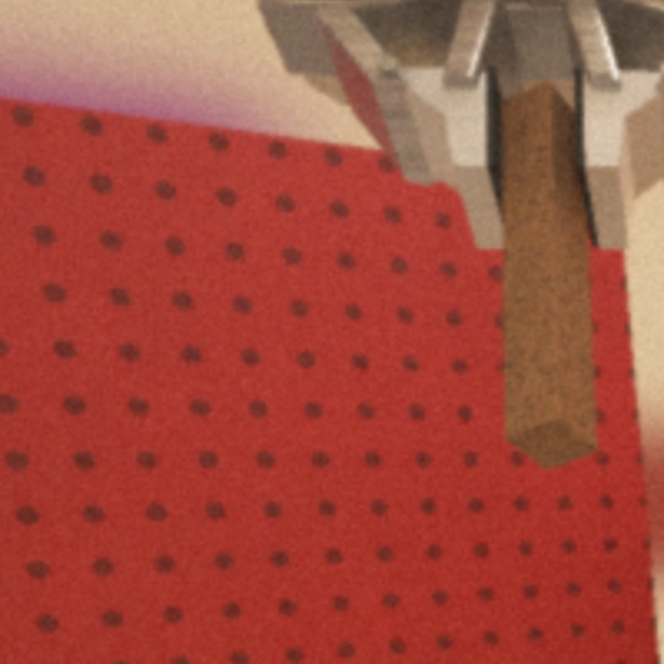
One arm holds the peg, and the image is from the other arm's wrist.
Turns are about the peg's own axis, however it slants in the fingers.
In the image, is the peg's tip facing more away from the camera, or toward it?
Toward

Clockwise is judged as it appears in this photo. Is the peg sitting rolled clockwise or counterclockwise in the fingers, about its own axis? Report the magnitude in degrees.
Counterclockwise, 28°

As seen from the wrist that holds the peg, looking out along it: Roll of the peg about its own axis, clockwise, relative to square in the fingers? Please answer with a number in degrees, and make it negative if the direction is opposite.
28

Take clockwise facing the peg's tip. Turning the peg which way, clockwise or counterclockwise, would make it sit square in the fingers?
Clockwise
